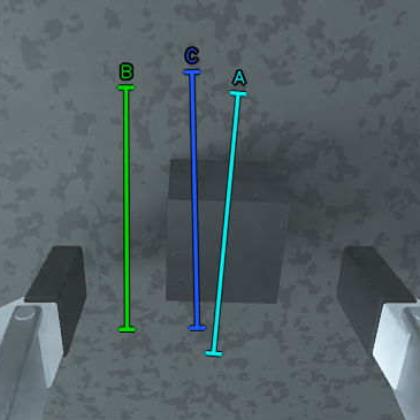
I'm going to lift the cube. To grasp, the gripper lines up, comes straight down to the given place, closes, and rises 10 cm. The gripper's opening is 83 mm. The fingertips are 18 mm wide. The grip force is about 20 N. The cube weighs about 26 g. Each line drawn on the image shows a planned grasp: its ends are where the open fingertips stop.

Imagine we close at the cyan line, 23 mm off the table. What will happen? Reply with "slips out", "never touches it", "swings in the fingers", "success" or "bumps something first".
success
